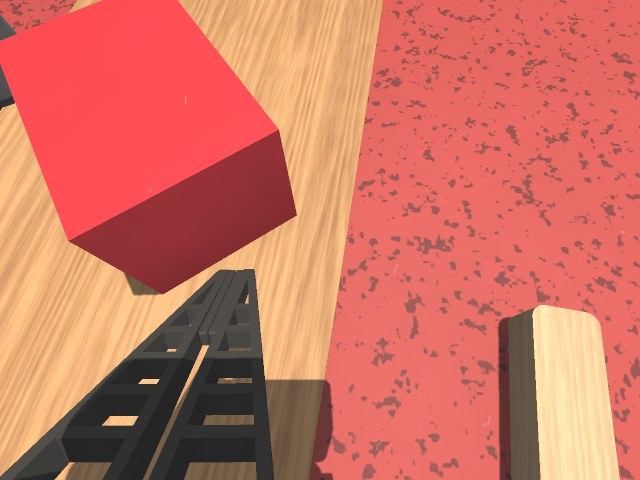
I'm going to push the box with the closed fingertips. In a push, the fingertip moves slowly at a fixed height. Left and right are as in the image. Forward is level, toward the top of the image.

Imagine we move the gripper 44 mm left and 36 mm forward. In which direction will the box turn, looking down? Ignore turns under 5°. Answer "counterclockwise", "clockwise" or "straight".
clockwise
